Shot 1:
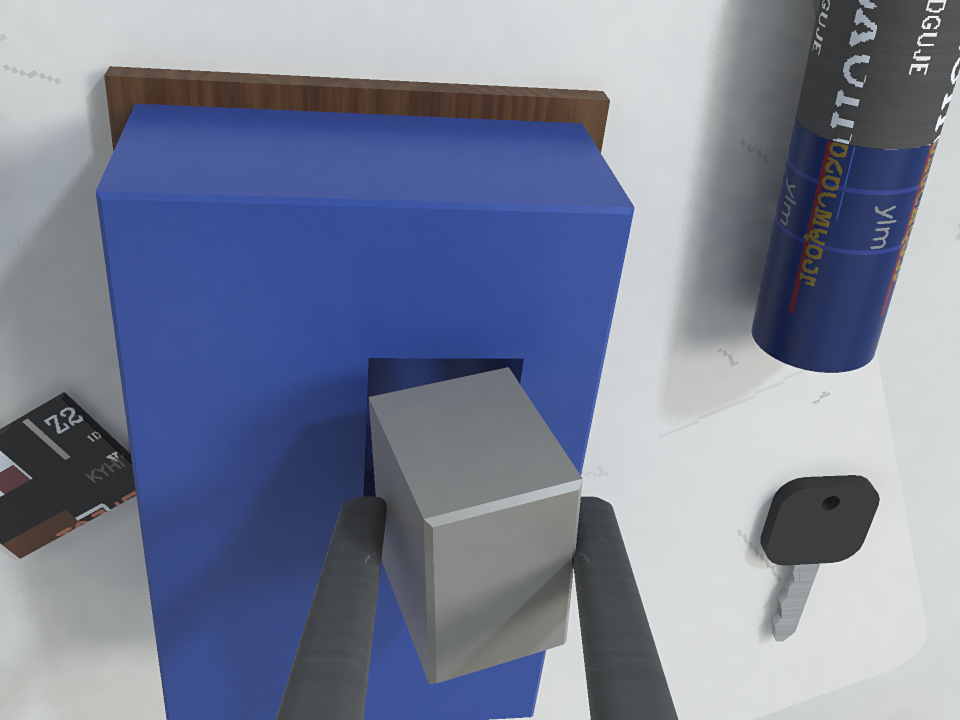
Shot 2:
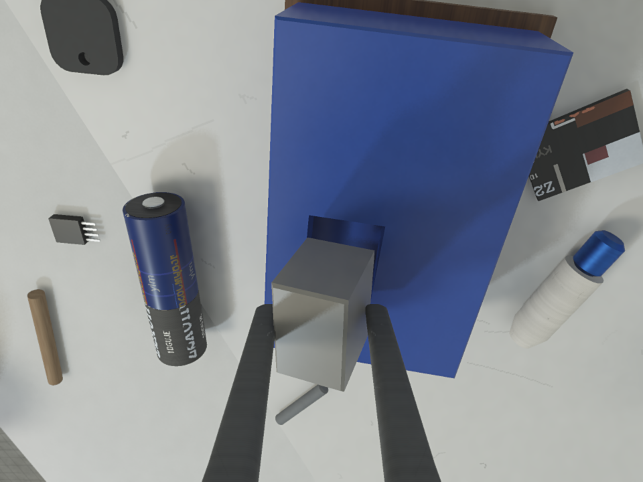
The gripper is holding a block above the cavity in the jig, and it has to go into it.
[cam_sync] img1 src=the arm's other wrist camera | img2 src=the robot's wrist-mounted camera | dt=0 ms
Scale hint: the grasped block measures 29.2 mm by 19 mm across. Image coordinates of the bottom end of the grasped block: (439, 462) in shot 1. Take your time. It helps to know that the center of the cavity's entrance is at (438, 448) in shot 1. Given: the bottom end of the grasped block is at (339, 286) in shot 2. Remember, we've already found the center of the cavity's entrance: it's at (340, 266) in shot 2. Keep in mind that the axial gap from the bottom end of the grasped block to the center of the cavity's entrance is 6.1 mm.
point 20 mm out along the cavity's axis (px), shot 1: (454, 546)
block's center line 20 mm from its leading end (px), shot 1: (491, 565)
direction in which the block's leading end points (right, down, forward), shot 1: [-0.35, -0.56, 0.75]
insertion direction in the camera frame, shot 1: [-0.13, -0.56, 0.82]
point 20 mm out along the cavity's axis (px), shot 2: (332, 311)
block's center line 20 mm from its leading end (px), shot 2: (314, 330)
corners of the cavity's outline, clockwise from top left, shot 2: (308, 215), (385, 226), (368, 313), (300, 302)
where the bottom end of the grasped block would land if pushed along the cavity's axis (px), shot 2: (341, 273)
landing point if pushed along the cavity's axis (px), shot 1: (435, 435)
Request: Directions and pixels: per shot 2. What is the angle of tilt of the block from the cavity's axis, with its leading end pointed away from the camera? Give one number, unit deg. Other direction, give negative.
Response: 0
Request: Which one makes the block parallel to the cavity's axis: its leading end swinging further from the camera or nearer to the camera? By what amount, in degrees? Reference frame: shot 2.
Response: 0°
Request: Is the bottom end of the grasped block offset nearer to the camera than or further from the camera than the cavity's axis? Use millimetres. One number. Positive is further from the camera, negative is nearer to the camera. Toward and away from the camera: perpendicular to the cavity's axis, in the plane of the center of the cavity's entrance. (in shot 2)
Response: 2
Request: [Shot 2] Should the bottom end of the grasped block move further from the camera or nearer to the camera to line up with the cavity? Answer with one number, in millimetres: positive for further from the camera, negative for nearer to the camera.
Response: -2
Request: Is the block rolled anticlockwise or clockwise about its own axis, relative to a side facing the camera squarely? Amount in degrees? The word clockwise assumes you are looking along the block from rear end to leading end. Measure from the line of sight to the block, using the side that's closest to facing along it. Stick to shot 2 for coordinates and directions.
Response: anticlockwise, 22°
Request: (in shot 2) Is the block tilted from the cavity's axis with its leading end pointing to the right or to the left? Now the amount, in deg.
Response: right, 13°
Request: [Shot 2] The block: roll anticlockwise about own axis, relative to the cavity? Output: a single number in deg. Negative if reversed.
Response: 5
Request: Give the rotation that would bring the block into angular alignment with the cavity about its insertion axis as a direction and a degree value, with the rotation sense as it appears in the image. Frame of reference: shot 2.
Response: clockwise 5 deg
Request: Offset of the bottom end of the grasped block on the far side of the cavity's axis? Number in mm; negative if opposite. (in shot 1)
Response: -3
